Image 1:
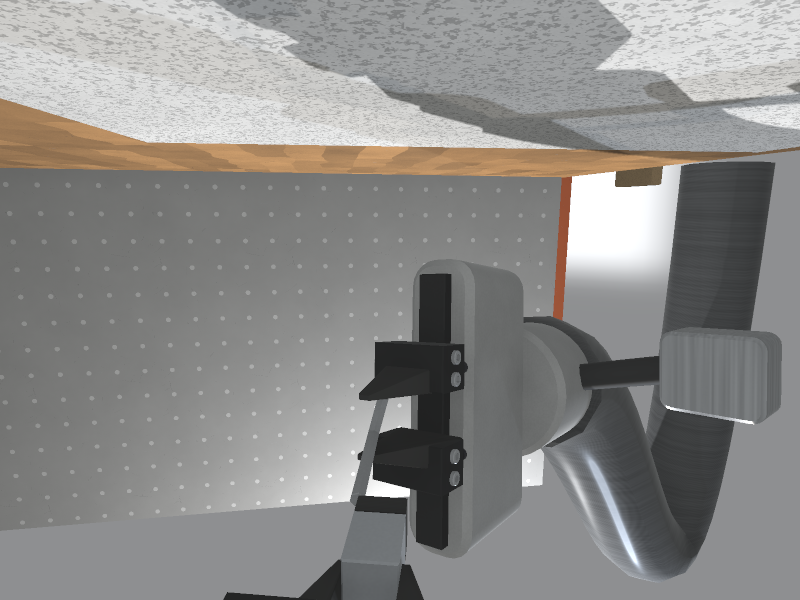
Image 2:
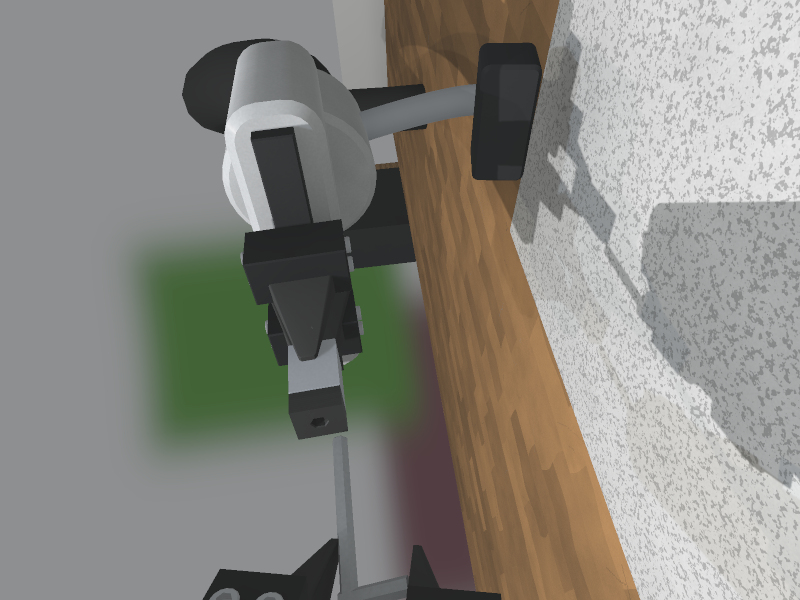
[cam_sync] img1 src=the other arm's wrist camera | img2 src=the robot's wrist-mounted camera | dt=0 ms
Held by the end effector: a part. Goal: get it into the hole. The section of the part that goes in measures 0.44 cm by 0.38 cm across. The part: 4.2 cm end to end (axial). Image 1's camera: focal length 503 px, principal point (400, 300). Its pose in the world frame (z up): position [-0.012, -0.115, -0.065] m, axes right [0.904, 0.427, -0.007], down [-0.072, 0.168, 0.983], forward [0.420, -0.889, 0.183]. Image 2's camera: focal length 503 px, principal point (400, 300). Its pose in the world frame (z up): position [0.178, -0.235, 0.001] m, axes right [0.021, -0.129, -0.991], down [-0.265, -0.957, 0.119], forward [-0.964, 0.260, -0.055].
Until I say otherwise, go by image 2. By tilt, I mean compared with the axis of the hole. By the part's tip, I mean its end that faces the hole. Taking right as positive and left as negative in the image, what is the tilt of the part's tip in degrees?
2°
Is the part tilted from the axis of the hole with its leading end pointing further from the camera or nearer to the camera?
Nearer
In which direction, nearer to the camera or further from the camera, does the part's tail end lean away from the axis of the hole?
Further
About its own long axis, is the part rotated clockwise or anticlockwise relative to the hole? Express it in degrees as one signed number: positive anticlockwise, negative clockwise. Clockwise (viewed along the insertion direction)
14
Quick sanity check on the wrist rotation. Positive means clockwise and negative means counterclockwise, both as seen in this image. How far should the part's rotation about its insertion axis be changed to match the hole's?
14°
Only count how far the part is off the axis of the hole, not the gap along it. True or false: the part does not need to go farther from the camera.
True
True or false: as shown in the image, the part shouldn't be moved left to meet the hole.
False
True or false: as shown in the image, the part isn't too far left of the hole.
True
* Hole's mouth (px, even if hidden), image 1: (383, 519)
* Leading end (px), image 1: (357, 500)
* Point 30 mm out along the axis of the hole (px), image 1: (394, 460)
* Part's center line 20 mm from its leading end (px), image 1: (366, 462)
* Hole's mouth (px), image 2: (319, 422)
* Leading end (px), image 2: (339, 439)
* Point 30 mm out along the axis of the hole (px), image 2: (326, 534)
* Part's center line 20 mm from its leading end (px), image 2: (344, 510)
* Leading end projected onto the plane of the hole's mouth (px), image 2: (339, 434)
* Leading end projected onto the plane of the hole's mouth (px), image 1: (356, 503)
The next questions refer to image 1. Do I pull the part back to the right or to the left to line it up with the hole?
right
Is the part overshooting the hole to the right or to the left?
left
